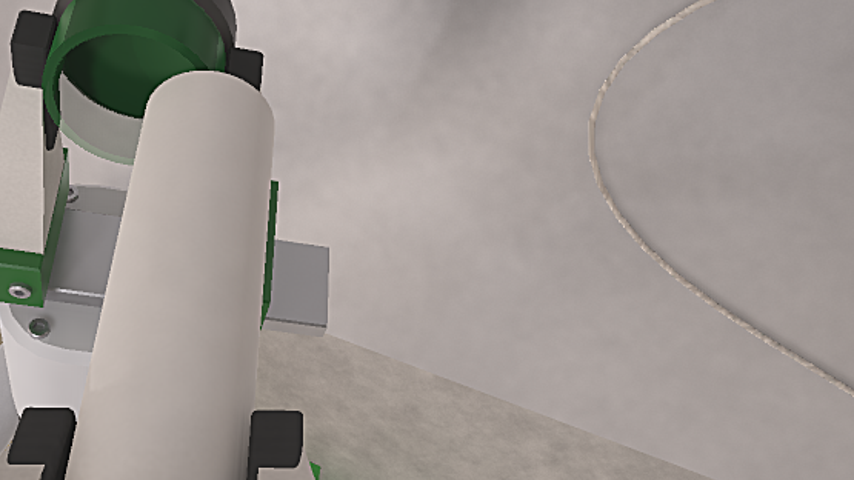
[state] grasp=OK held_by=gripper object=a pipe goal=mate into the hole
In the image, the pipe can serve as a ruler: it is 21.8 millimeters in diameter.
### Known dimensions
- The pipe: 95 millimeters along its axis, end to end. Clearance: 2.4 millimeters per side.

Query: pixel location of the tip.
[210, 123]

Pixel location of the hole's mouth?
[132, 100]

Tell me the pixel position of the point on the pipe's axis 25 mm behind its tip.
[194, 232]

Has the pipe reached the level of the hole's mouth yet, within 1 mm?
No

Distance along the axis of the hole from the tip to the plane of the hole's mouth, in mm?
4 mm

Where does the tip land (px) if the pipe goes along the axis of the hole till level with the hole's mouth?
[211, 109]

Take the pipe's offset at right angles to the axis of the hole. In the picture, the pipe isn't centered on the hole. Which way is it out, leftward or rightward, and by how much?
Rightward, 13 mm

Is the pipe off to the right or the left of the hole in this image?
The right

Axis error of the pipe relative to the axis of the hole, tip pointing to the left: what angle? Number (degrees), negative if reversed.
-1

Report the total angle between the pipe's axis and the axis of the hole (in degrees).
1 degree
